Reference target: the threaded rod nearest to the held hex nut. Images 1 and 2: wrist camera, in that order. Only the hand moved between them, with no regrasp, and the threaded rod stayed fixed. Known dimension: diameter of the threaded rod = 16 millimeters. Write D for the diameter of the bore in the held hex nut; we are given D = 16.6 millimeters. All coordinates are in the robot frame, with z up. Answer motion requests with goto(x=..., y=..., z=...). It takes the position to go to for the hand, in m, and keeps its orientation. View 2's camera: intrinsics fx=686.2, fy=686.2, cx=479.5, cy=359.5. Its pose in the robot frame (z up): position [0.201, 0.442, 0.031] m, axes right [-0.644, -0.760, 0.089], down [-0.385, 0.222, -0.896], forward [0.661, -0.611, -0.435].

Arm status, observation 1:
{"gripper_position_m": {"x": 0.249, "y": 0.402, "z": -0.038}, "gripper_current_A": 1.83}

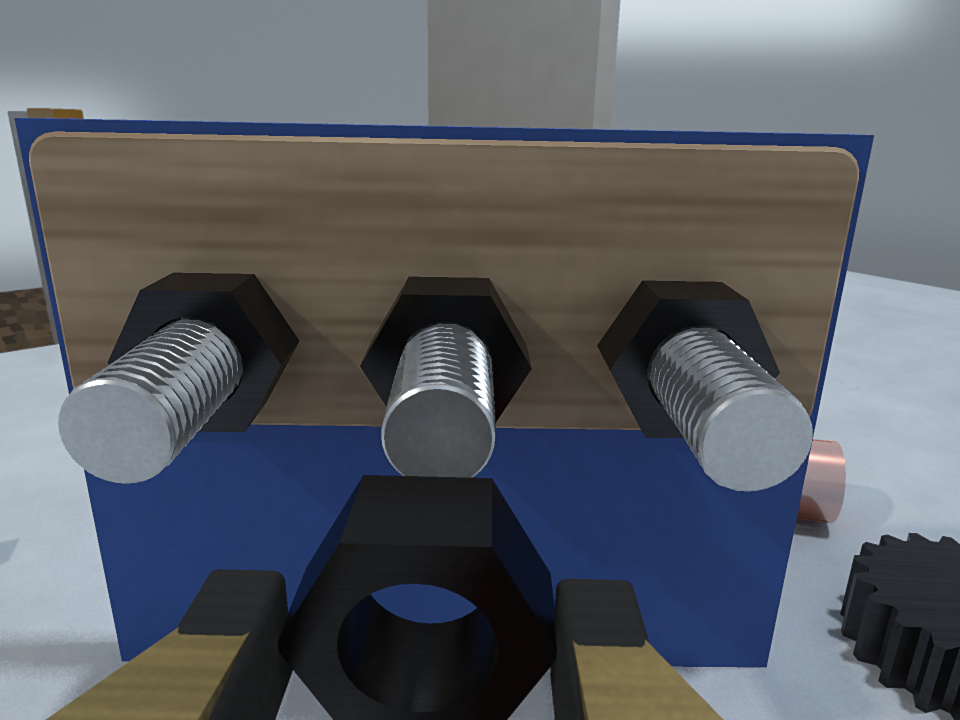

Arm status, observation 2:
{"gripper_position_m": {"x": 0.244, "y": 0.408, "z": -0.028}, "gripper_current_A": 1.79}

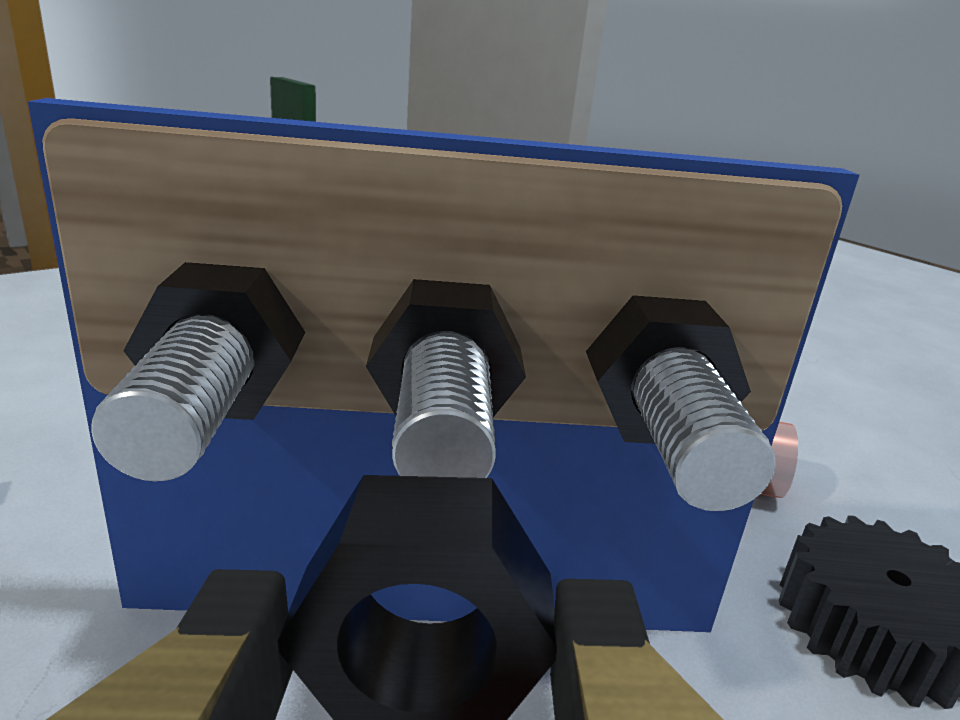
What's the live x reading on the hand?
0.244

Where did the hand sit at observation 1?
{"x": 0.249, "y": 0.402, "z": -0.038}

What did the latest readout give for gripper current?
1.79 A
